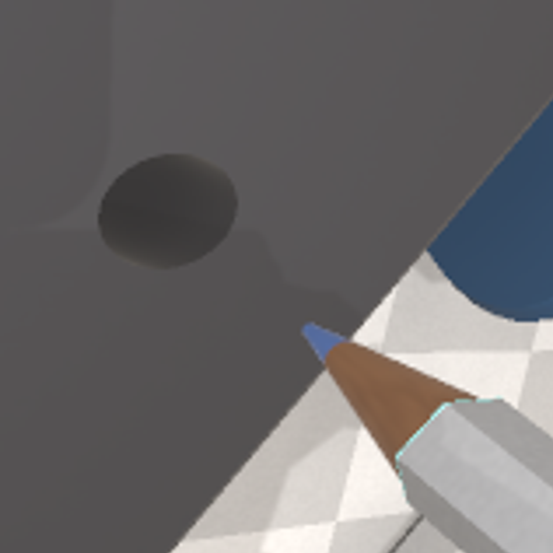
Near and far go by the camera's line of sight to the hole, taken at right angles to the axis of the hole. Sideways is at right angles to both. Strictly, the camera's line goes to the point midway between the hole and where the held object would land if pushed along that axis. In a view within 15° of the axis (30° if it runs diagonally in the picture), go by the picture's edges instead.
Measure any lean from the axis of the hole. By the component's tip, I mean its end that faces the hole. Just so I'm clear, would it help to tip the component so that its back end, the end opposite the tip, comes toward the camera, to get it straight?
Yes
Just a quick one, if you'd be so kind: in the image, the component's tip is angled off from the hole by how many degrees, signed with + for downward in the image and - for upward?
-9°
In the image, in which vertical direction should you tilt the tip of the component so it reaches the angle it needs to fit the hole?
Down
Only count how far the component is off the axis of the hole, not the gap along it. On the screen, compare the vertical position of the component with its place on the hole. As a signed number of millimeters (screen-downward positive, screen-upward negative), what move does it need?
-4 mm
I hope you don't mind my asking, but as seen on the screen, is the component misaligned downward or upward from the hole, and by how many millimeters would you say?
Downward, 4 mm
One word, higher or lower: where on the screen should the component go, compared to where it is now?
higher
